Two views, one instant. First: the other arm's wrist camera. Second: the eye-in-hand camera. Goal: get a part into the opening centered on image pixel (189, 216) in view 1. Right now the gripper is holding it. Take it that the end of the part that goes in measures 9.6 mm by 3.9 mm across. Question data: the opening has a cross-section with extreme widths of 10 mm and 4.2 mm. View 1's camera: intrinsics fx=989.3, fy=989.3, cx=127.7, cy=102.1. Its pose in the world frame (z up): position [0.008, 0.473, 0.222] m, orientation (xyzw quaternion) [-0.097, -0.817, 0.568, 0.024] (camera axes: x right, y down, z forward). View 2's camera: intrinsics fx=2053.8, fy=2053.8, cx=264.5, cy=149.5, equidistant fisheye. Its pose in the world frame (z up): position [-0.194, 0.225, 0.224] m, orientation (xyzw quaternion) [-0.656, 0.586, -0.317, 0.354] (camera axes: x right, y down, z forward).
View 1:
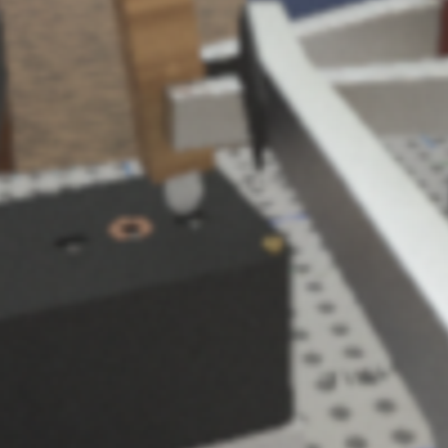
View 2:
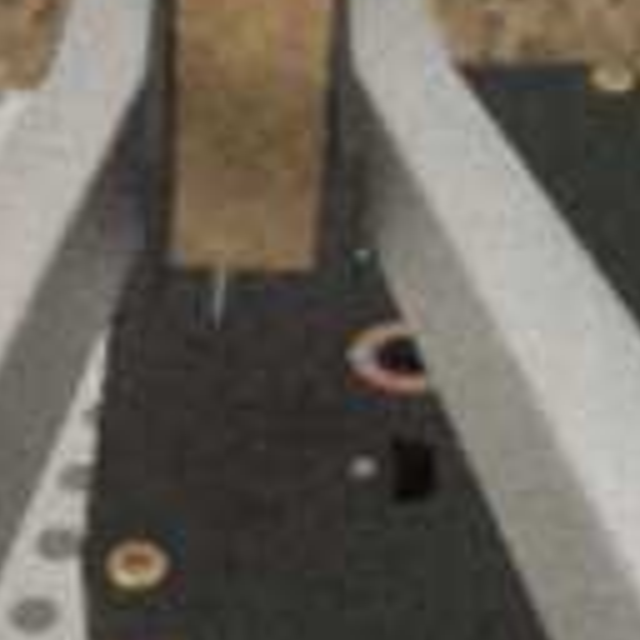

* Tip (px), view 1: (185, 210)
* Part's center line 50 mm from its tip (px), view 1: (156, 28)
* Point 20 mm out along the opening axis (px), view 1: (185, 152)
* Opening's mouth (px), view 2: (414, 470)
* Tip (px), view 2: (234, 332)
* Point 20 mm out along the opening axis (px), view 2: (424, 305)
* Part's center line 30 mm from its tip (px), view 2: (250, 49)
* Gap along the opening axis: 11 mm
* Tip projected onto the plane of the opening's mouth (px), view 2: (235, 423)
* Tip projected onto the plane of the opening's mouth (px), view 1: (187, 249)

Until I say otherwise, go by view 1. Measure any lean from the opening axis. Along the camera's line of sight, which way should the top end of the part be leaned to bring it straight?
Toward the camera

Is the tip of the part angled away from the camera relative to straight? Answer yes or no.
no

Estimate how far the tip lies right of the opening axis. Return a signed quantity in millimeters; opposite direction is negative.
-1

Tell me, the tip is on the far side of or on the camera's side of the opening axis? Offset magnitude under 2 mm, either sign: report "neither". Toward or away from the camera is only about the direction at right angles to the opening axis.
Camera's side

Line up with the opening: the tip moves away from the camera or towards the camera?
Away

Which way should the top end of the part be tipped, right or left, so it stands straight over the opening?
It should be tipped right.

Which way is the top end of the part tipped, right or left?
It's tipped left.
